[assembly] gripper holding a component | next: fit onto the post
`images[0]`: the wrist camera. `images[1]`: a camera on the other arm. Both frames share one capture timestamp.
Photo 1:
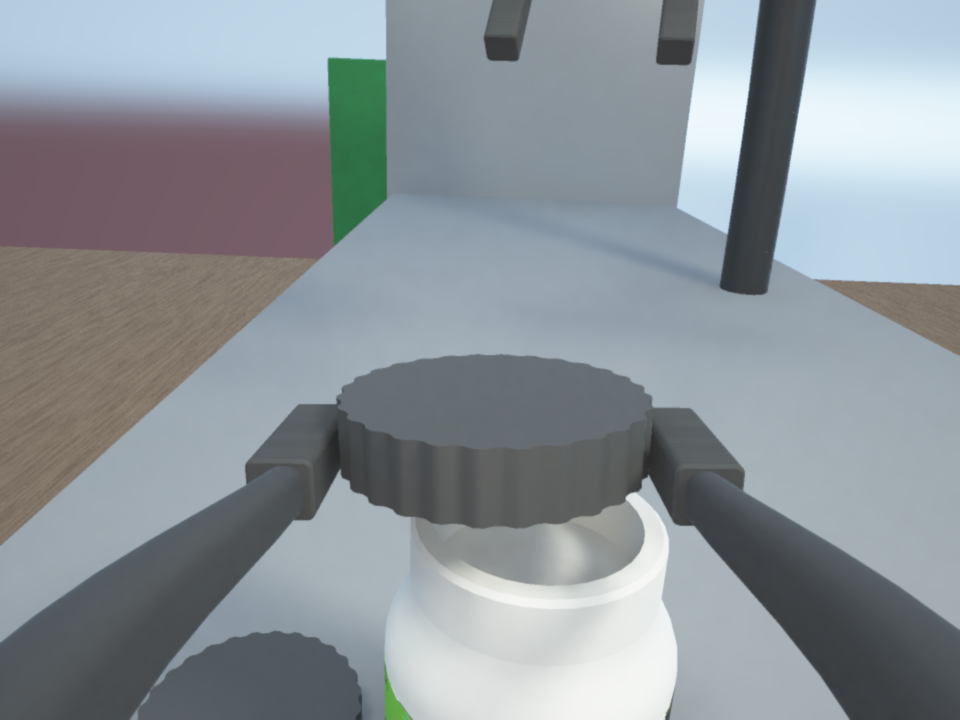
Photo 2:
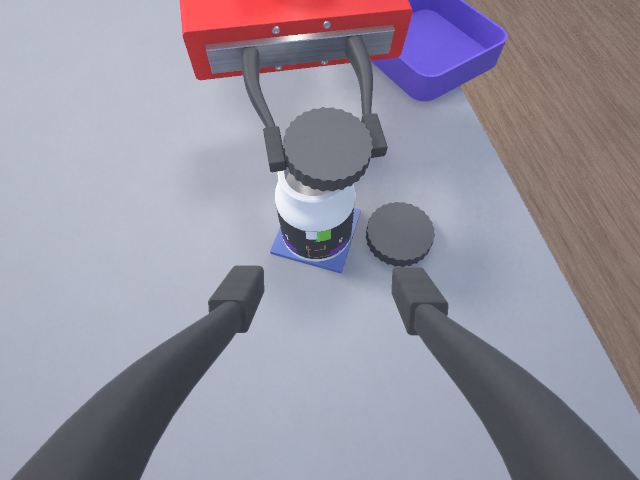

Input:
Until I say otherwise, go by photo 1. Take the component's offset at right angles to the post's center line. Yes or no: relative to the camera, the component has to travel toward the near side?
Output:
No
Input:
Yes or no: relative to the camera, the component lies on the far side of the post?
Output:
No
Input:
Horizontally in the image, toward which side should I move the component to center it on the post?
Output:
The right.
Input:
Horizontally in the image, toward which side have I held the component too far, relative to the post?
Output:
The left.
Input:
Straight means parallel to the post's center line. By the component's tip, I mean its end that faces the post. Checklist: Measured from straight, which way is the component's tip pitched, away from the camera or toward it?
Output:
The tip is pitched 5.4° toward the camera.
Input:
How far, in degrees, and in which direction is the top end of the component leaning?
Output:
2.4° to the left
